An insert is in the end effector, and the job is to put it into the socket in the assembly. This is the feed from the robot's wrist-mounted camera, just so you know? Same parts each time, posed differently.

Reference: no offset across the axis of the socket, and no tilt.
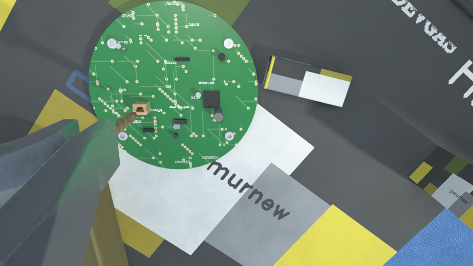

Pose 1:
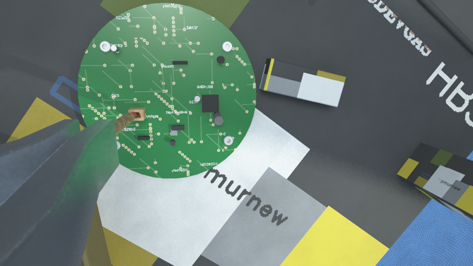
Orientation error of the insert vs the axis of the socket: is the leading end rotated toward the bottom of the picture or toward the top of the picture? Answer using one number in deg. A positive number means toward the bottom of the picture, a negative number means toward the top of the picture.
-4

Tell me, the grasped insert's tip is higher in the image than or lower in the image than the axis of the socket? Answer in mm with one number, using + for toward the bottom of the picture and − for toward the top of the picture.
-0.7
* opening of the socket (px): [136, 115]
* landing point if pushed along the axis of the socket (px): [133, 114]

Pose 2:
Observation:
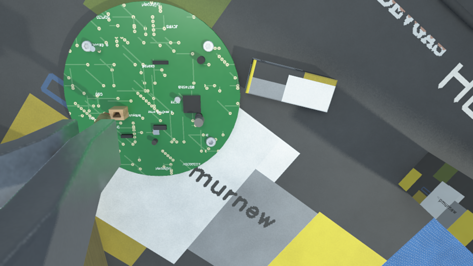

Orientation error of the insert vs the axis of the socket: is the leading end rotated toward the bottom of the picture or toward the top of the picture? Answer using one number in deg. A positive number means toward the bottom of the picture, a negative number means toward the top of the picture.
0

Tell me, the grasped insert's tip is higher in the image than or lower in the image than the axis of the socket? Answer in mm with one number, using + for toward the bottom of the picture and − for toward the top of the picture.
-1.2
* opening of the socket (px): [116, 114]
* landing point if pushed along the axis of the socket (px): [110, 112]

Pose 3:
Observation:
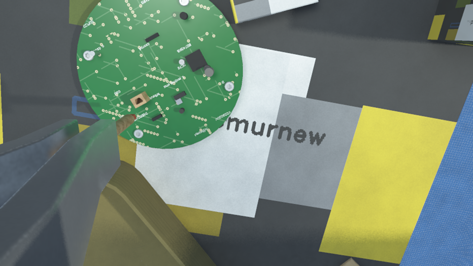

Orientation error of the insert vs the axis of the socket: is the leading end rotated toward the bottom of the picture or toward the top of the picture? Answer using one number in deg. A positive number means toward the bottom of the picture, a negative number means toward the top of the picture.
1

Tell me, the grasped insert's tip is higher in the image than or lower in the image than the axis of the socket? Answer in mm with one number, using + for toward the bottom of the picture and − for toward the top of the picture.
4.8
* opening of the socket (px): [138, 100]
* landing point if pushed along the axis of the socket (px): [142, 108]

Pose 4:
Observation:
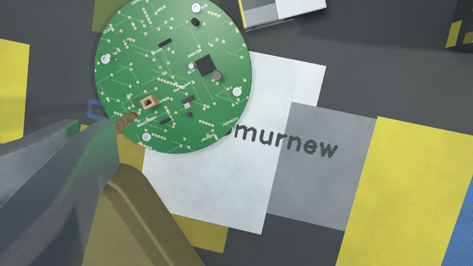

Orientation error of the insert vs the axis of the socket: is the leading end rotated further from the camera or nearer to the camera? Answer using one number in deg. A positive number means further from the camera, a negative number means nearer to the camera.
5
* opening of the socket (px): [147, 102]
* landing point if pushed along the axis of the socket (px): [149, 110]

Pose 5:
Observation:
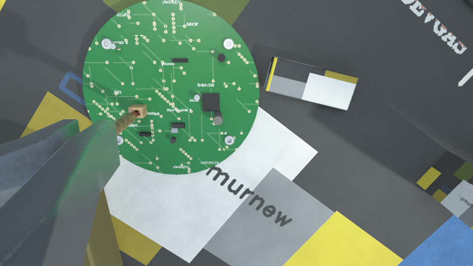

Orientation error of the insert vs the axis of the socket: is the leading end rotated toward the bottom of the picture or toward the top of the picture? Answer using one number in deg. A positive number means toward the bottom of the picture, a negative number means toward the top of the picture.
0

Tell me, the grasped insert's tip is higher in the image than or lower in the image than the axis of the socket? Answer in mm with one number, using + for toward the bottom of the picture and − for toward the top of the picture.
0.0
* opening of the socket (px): [135, 112]
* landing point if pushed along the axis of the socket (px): [135, 112]
